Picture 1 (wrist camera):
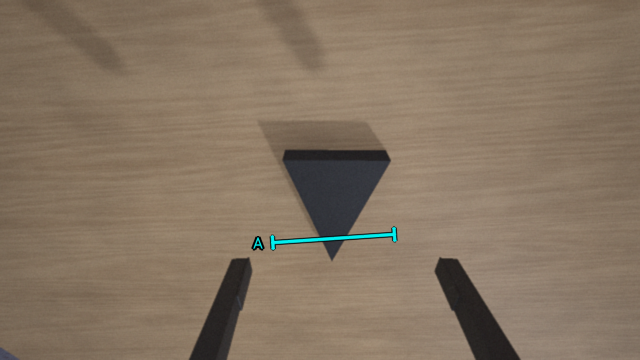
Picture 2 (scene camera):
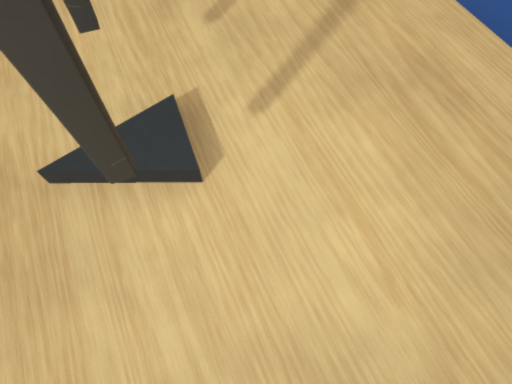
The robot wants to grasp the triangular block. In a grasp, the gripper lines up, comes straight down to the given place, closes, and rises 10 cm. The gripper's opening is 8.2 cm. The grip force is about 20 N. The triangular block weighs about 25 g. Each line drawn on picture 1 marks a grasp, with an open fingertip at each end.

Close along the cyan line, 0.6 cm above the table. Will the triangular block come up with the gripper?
Yes.
